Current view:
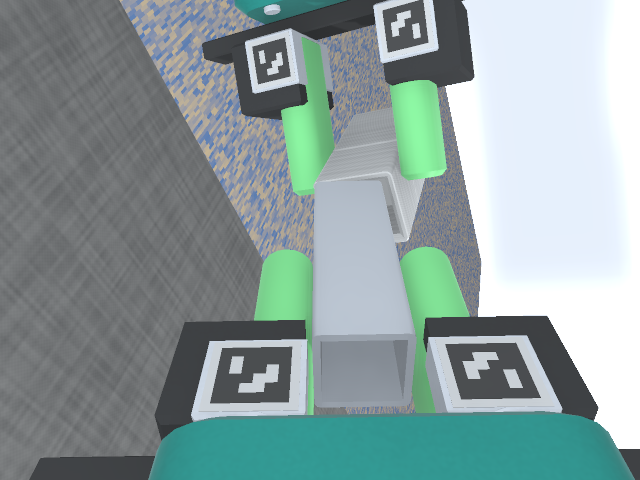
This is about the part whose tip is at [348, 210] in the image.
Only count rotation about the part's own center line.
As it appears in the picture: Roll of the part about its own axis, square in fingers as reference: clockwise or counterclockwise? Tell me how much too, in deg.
0 deg
